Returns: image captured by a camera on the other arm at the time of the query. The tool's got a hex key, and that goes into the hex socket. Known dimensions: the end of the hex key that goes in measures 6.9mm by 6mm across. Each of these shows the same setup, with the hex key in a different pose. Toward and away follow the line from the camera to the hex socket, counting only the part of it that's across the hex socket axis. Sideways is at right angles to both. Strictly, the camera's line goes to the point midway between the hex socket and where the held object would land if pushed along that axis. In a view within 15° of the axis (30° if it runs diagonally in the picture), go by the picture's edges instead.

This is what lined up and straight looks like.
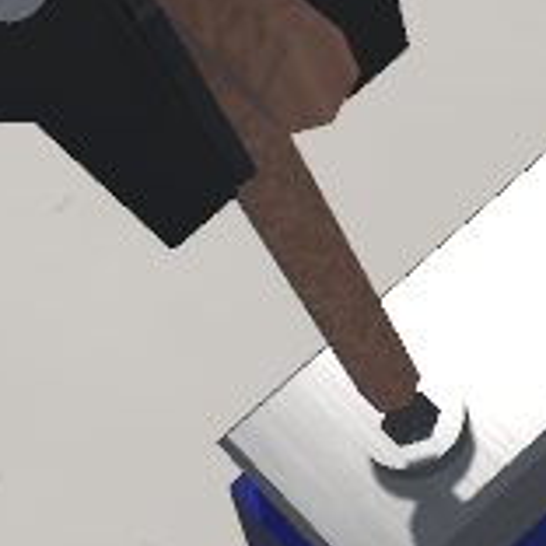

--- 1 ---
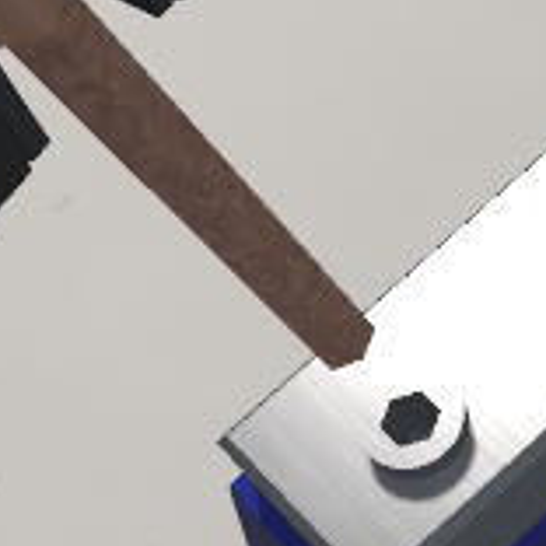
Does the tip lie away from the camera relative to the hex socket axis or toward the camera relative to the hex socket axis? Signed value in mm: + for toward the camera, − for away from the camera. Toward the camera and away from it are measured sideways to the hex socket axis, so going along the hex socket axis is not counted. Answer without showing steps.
1.1
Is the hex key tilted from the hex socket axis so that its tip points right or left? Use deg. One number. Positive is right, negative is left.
7.9
